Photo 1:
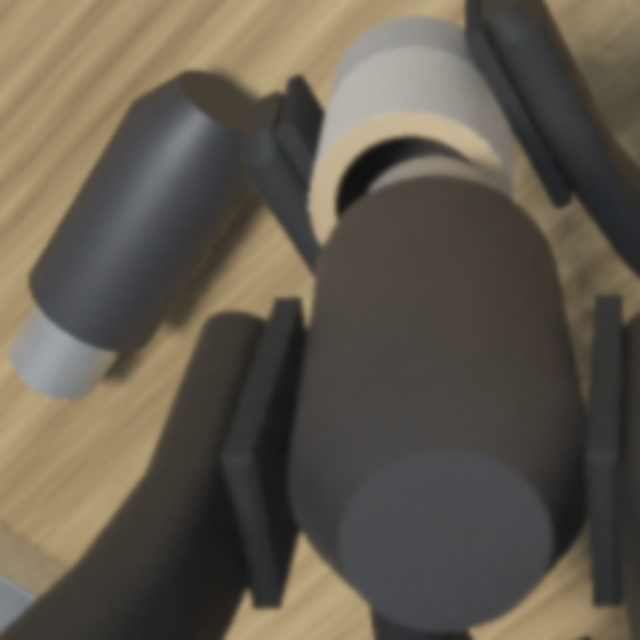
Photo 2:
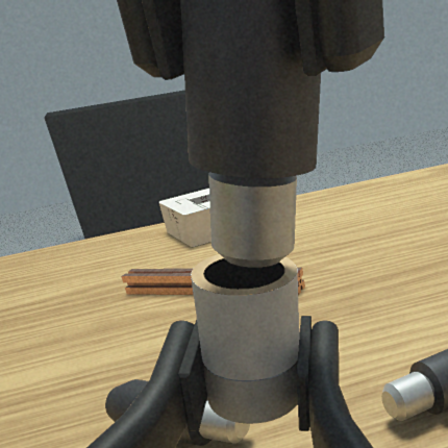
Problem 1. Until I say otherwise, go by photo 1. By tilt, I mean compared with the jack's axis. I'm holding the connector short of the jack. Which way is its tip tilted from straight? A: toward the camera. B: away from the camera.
B

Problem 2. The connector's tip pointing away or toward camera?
away

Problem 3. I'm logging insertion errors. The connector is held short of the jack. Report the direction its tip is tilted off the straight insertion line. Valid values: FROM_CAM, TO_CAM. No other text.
FROM_CAM

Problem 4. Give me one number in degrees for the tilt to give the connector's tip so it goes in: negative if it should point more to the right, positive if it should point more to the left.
-2°

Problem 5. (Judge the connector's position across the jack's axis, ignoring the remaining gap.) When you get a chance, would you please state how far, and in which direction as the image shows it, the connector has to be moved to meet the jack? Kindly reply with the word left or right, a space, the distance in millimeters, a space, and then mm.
left 1.9 mm

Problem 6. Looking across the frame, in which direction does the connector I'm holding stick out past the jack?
To the right.
